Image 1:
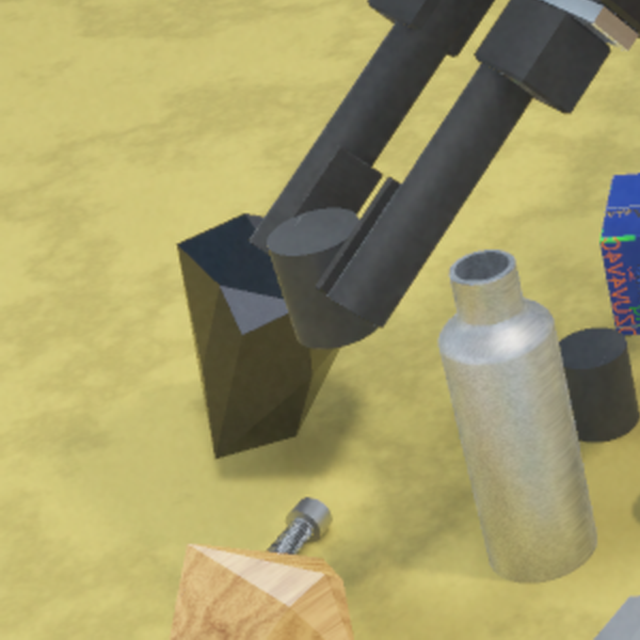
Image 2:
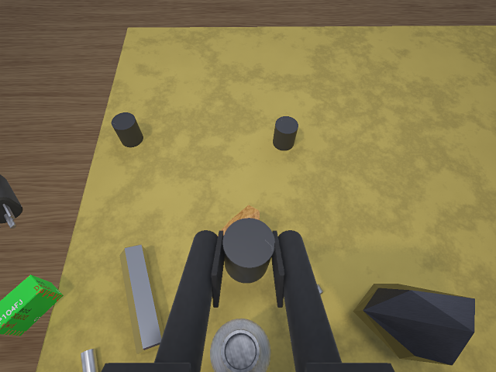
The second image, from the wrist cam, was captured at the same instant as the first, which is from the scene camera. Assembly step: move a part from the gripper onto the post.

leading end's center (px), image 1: (341, 324)
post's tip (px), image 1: (481, 266)
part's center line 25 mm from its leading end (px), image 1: (317, 246)
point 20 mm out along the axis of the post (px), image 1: (468, 205)
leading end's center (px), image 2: (246, 260)
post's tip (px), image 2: (240, 350)
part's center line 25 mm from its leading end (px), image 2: (248, 245)
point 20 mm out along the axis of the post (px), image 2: (240, 350)
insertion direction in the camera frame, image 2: [-0.02, 0.50, 0.87]
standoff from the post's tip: 2 mm
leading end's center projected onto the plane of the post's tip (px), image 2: (246, 261)
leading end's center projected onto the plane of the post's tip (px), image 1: (342, 329)

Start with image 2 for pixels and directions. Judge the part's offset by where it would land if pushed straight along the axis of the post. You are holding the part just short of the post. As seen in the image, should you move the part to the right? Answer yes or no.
No

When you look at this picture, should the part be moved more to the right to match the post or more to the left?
left

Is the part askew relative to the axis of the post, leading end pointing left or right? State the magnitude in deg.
left, 1 degree

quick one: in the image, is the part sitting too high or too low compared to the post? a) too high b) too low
a

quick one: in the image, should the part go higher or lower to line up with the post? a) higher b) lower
b

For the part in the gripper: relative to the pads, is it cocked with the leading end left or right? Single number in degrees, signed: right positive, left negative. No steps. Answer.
-3

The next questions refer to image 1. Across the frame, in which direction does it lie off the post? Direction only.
left

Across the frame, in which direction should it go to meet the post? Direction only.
right

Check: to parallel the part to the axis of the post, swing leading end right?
no
